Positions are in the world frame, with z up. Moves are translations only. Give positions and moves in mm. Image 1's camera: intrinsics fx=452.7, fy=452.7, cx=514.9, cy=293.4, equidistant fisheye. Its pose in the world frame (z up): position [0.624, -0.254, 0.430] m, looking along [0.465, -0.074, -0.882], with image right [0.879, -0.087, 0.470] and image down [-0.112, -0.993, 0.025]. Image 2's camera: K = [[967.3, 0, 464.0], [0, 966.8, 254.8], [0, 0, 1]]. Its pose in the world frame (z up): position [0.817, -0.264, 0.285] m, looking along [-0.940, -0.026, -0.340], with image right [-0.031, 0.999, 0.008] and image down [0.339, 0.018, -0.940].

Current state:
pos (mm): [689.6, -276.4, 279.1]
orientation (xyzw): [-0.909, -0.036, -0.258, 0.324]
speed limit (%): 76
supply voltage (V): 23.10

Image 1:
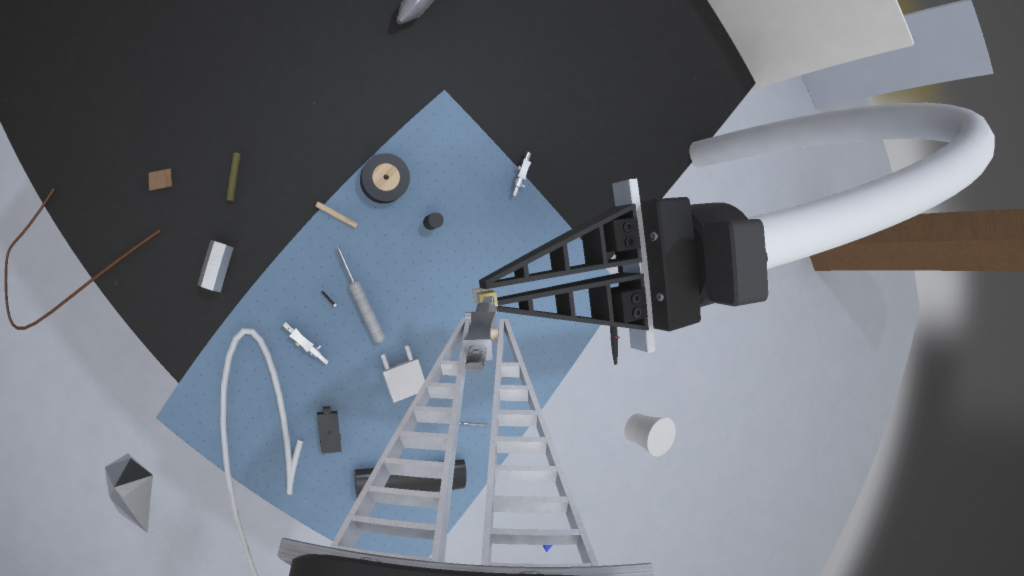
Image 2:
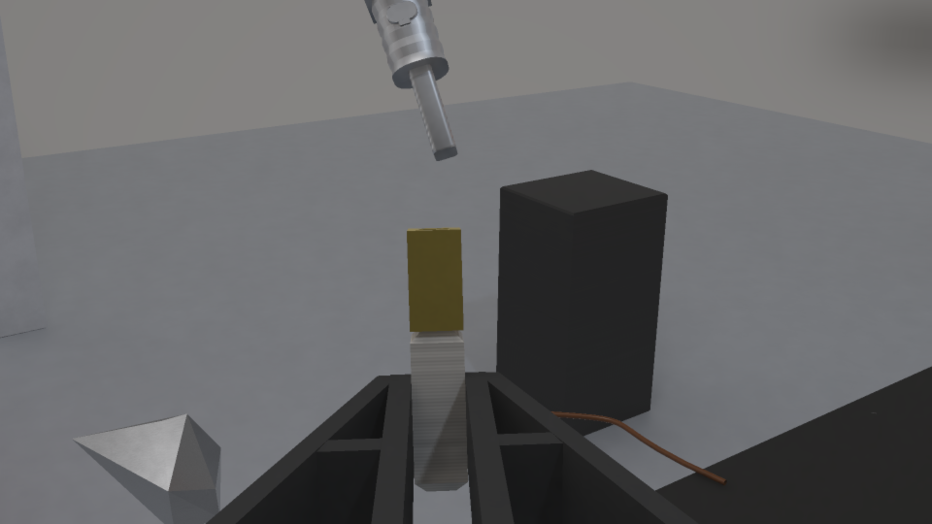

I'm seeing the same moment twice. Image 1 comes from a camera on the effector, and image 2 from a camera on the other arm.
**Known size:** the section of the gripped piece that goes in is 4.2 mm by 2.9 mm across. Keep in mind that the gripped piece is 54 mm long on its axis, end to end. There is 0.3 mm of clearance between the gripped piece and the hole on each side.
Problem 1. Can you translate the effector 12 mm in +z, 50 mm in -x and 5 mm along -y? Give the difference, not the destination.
[-50.0, -5.0, 12.0]
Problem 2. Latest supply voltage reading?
23.10 V
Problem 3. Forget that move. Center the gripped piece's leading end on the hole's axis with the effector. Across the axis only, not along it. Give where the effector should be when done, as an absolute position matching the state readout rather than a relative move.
[690.8, -278.1, 279.4]
